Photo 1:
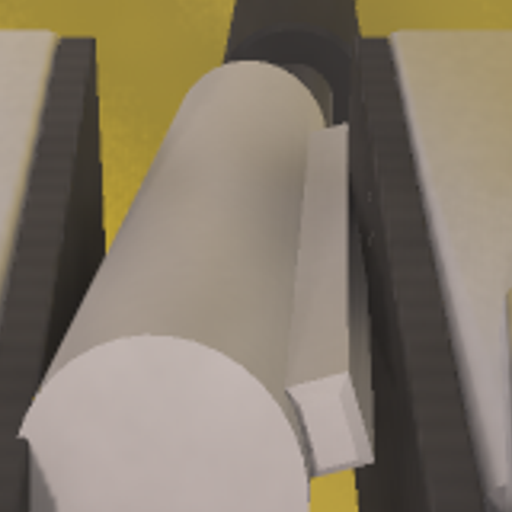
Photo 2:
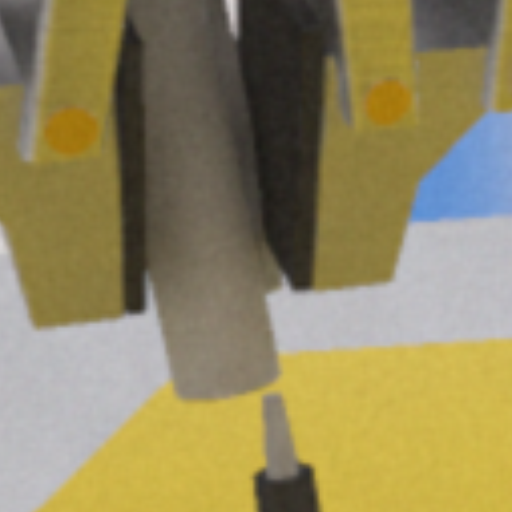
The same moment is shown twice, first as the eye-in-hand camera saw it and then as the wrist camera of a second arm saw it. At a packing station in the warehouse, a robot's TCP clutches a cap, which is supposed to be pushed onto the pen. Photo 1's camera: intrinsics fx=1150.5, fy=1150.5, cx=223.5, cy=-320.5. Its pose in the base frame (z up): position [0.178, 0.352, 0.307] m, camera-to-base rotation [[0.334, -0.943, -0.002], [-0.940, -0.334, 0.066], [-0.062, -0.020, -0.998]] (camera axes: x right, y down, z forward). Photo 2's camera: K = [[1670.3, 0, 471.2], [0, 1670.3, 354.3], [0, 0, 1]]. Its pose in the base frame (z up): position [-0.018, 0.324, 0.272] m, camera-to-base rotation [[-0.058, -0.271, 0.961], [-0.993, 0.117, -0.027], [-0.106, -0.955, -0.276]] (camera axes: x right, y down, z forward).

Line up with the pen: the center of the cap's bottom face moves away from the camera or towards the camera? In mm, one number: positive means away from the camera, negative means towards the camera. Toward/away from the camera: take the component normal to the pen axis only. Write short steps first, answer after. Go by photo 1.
Photo 1: leading end at [250, 138], pen at [294, 201]
Photo 2: leading end at [229, 386], pen at [271, 395]
Let g be the gap along the axis, d the offset away from photo 1's camera, and s the offset to the right in photo 1
s ≈ -3.4 mm
In photo 1 it looks -4.1 mm out along the axis: 0.39 g + 0.92 d + 0.04 s = -4.1
In photo 2 it looks 1.6 mm out along the axis: 0.96 g - 0.28 d + 0.05 s = 1.6
Solving: g = 0.5 mm, d = -4.5 mm
So: 4.5
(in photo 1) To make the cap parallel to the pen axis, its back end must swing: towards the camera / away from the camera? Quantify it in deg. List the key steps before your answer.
If it were straight, the cap would be seen about 21° from end-on
It's seen about 18° from end-on
Its back end leans 21 - 18 = 3° towards the camera, so its leading end points away from the camera
So: away, 3 degrees
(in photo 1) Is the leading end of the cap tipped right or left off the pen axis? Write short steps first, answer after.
Leading end at [250, 138]
30 mm back along its center line: [197, 341]
If it were straight, that would be at [224, 383]
The difference has a component of 29.6 px left
At about 21.61 px/mm, that's 29.6 / 21.61 = 1.4 mm
Its back end leans asin(1.4 / 30) = 3° that way, so its leading end points right
So: right
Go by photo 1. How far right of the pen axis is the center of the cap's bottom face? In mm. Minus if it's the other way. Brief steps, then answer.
Leading end at [250, 138], pen at [294, 201]
Gap along the axis ≈ 0.5 mm
Pushed straight on, it lands at [250, 135]
Its miss has a component of 46.8 px left
Scale that way ≈ 13.82 px/mm
Offset = 46.8 / 13.82 = 3.4 mm
So: -3.4
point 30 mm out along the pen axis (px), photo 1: [293, 481]
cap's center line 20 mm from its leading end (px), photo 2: [188, 195]
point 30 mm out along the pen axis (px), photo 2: [228, 99]
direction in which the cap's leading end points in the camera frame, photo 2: [0.17, 0.96, 0.24]
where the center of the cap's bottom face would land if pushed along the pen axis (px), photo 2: [229, 391]
